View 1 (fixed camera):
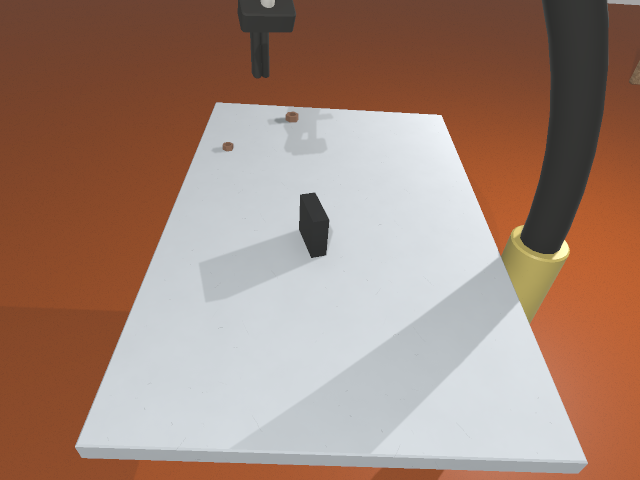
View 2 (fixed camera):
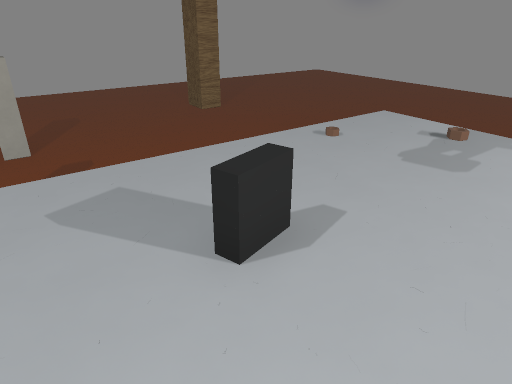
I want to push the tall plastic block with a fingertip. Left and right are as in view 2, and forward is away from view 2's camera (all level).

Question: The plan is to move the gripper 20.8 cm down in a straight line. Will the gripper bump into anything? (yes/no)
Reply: no
